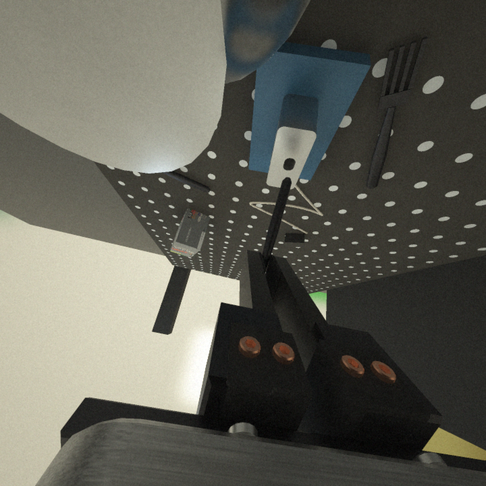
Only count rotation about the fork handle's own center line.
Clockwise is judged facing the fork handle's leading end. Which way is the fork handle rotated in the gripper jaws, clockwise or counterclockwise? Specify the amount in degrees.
Clockwise, 12 degrees
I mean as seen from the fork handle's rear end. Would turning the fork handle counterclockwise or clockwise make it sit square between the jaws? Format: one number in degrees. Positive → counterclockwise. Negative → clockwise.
-12
